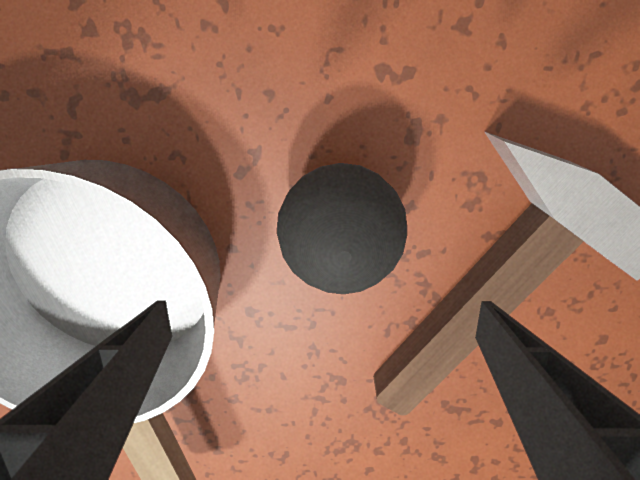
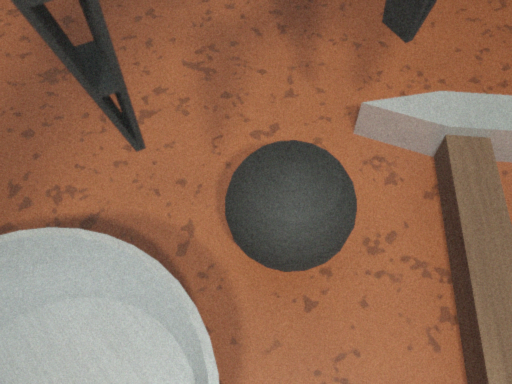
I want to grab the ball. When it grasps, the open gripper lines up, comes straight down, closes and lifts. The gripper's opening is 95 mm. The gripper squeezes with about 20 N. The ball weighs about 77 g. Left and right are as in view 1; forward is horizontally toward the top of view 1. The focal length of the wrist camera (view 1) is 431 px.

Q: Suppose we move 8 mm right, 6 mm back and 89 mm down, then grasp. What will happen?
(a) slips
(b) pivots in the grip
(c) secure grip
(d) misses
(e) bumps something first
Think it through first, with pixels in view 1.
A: Open fingertips: [244, 228] and [433, 228]
Their height above the table: 24 mm
Way in: clear.
The fingers overlap it by 38 mm from their tips.
Width at the pads: 62 mm
Once gripped, the pads press on it head-on.
Weight: about 77 g
Center of mass: [341, 229], 3 mm horizontally from the middle of where it's gripped
The pads can hold that.
Answer: c

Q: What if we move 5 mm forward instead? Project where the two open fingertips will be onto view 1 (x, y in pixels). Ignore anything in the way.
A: [167, 305] and [480, 306]

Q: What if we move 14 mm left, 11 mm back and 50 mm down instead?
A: [178, 274] and [401, 274]

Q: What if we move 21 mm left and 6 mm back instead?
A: [107, 334] and [409, 335]

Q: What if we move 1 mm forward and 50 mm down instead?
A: [209, 247] and [438, 248]

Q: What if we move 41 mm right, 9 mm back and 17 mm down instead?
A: [303, 312] and [574, 313]
